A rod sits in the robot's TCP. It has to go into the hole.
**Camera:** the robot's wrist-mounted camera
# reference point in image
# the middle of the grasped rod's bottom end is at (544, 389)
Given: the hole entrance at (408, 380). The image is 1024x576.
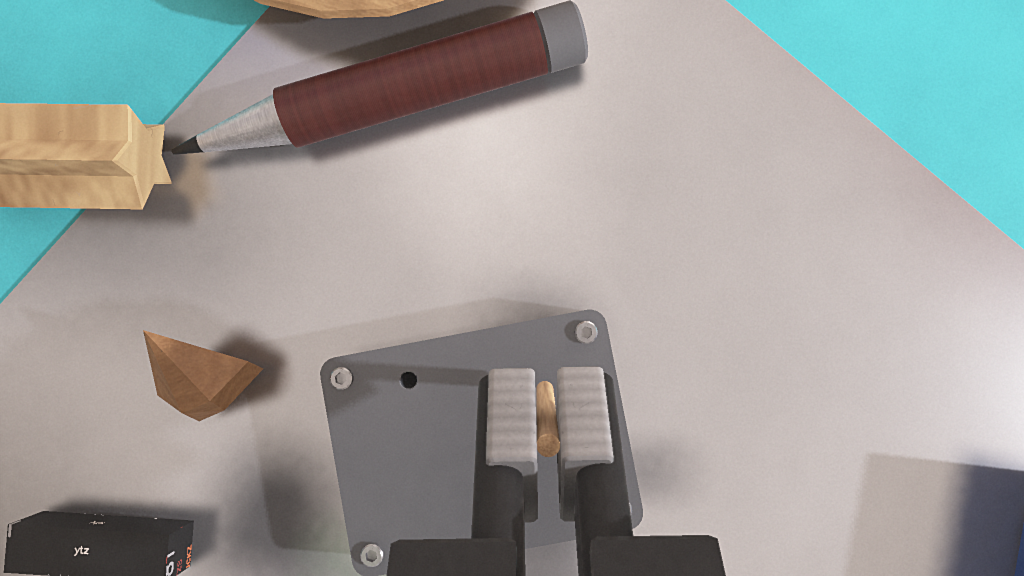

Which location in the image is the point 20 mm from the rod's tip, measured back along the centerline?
(546, 409)

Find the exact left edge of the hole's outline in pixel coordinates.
(400, 380)

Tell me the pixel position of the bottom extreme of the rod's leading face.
(544, 397)

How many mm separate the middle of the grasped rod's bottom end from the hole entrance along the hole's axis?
Can't tell exactly from nearly end-on: probably 5 to 22 mm. A side view would help.

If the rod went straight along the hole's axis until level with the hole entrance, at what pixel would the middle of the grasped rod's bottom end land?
(544, 386)

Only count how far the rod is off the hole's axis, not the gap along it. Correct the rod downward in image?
No

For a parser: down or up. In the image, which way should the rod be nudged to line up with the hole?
up

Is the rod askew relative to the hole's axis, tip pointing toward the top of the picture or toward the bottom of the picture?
Up

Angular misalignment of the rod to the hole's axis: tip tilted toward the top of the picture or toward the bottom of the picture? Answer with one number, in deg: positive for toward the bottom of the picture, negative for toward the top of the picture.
-6
